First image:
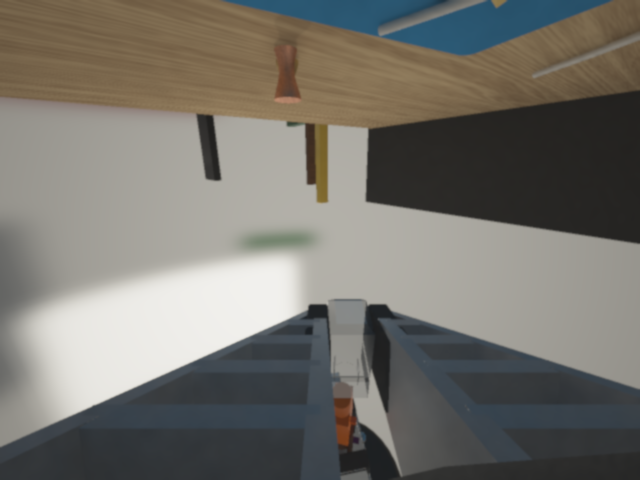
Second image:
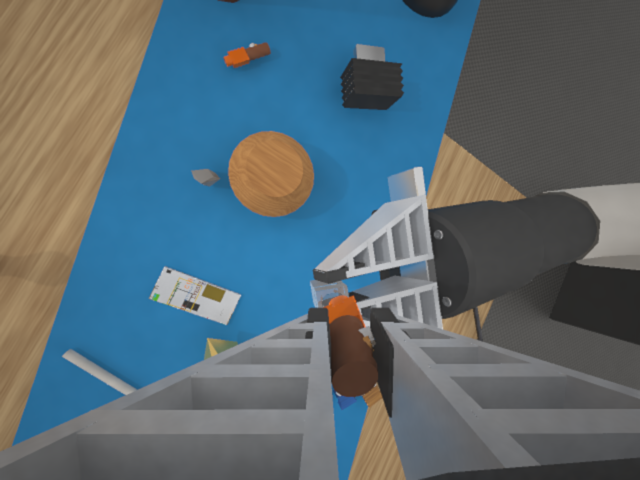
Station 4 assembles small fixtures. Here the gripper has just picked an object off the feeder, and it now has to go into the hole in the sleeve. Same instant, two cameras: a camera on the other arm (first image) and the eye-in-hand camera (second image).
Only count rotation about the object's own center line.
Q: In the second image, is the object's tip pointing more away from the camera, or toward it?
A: away
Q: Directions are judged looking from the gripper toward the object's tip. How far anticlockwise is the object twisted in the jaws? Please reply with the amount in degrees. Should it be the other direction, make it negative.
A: 21.6
